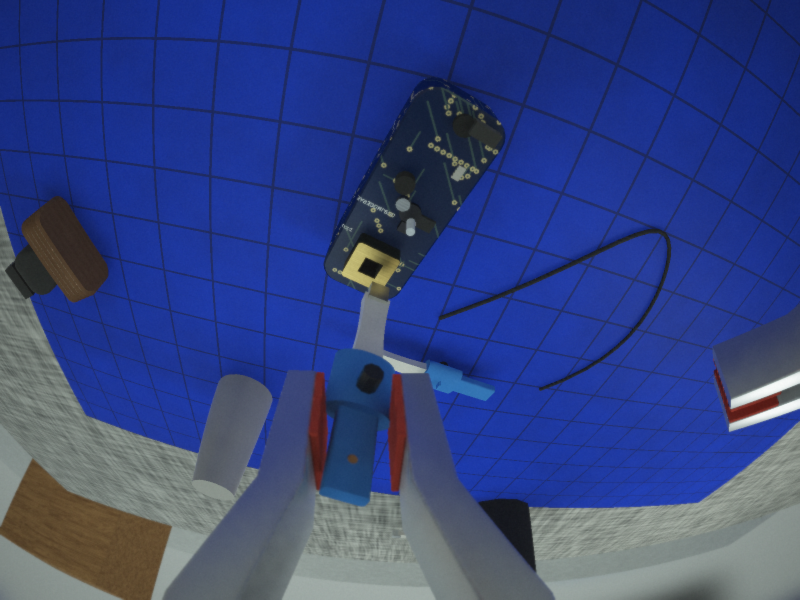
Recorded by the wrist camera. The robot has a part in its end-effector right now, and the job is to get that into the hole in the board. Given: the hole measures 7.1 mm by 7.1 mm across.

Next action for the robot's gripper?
Tilt the part's tail end 6 deg further from the camera, pivoting on its tip. Turn it 5 deg clockwise, as seen from its tail end. Shift the part 4 mm to the left and 3 mm nearer to the camera. Then guide it straight in.
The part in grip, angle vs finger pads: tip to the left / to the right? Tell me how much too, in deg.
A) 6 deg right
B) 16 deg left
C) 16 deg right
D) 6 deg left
A
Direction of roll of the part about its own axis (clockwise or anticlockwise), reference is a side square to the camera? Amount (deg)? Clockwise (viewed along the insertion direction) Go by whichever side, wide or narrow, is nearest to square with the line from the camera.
Clockwise, 14 deg
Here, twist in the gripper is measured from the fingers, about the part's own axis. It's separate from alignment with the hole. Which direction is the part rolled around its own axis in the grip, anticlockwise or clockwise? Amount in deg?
Clockwise, 19 deg
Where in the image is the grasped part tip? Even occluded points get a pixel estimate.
[377, 291]
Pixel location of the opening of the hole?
[370, 268]
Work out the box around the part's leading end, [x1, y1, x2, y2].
[365, 280, 389, 301]
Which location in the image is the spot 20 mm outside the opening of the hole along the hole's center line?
[363, 303]
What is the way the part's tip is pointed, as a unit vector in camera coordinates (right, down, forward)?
[0.04, -0.55, 0.83]
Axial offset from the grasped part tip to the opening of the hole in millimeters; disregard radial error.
8 mm
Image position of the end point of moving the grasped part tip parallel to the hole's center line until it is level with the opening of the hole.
[379, 277]
